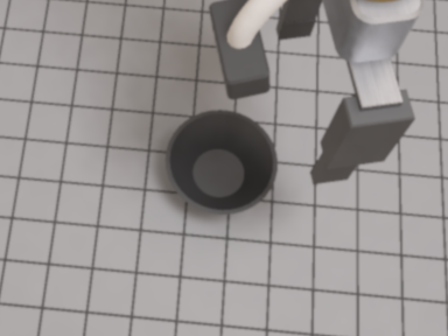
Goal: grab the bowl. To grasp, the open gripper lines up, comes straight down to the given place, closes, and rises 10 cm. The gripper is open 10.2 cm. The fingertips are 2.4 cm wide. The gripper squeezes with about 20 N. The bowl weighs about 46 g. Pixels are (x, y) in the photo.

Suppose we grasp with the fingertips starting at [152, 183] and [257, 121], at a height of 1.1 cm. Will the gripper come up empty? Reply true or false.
false
